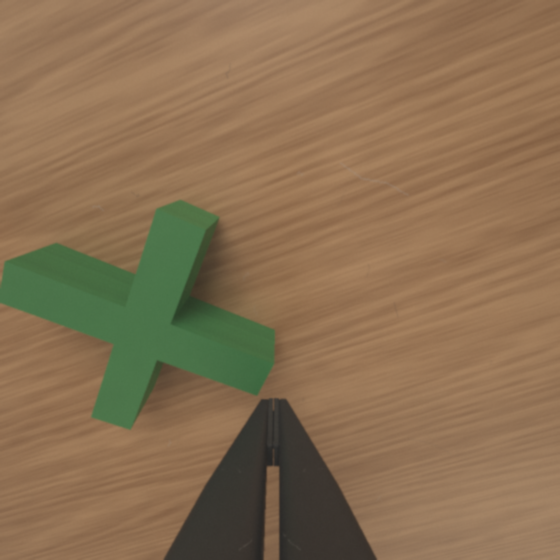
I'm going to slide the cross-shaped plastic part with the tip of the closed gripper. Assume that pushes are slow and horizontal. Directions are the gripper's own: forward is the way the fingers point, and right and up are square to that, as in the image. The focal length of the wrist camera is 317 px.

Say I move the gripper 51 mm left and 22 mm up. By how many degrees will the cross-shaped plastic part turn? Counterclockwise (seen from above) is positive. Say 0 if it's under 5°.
-19
